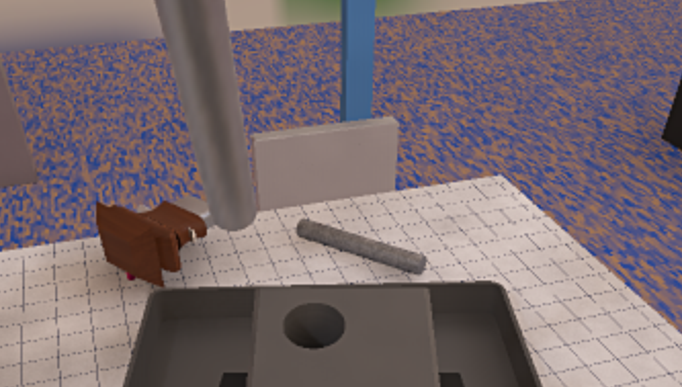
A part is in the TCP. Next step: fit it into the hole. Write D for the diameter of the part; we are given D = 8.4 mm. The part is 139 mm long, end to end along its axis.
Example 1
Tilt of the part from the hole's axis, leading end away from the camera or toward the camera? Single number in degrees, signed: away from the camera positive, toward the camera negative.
16
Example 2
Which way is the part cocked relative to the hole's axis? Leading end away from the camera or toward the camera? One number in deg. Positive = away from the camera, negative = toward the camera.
16
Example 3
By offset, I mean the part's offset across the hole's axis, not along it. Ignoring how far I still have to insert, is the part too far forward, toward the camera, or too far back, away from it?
It's too far back.
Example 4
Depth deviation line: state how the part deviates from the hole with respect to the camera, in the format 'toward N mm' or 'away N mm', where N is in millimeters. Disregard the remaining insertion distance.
away 27.5 mm
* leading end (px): (233, 211)
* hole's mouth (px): (314, 325)
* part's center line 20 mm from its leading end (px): (216, 128)
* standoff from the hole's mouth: 2.1 mm
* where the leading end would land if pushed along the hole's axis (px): (234, 220)
